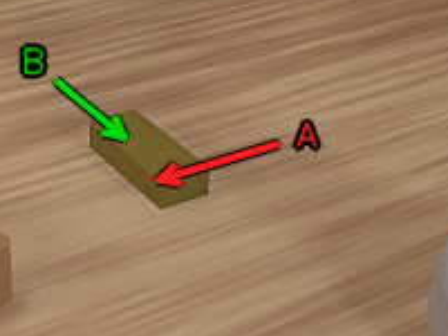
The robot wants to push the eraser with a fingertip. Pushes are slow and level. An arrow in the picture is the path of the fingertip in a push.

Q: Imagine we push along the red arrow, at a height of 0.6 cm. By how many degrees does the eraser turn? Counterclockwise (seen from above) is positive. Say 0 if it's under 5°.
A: -42
